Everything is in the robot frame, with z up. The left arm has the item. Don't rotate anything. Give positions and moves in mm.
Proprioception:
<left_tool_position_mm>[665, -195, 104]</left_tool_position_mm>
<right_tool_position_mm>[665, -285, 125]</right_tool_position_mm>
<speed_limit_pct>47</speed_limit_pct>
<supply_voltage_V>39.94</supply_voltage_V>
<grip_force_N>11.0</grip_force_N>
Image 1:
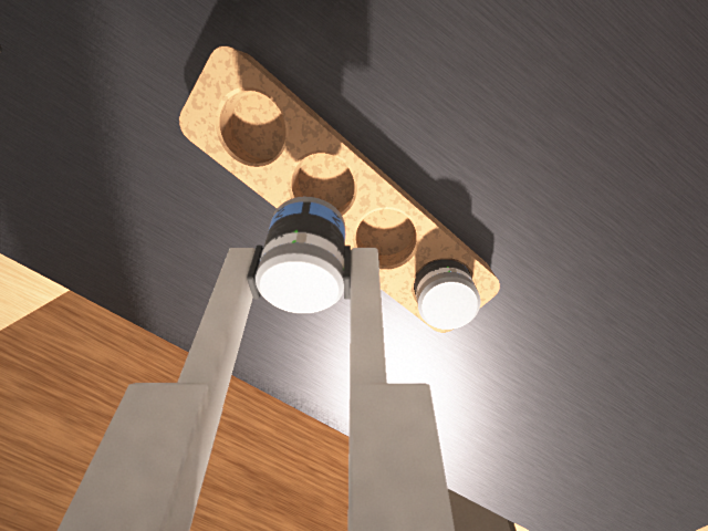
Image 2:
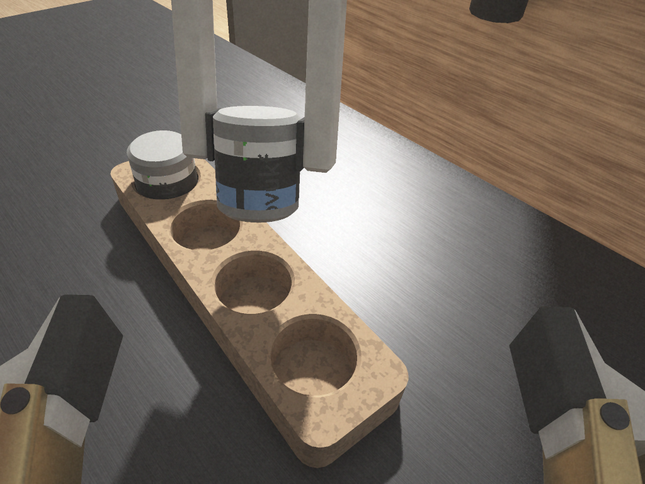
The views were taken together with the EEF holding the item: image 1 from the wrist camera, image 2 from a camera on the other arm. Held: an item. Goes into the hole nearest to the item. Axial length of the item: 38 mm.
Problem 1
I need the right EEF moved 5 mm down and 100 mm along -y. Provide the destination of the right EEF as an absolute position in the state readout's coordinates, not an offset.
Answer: [665, -385, 120]
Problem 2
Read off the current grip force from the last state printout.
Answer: 11.0 N
